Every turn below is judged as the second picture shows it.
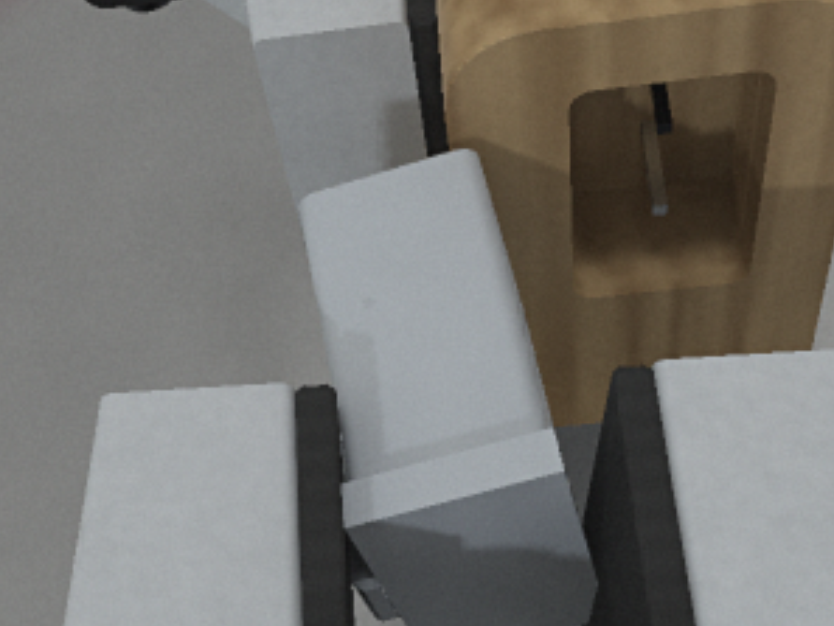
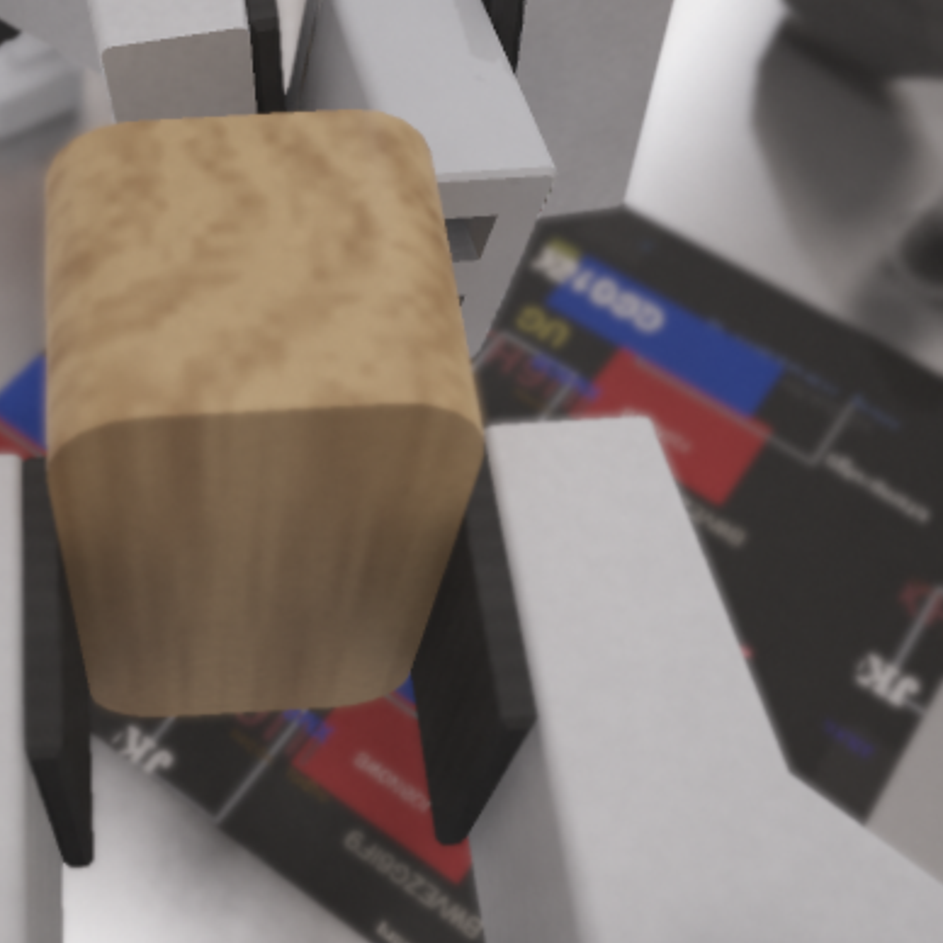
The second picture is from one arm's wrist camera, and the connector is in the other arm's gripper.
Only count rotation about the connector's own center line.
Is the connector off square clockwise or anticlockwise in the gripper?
Clockwise

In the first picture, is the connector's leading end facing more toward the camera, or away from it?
Away
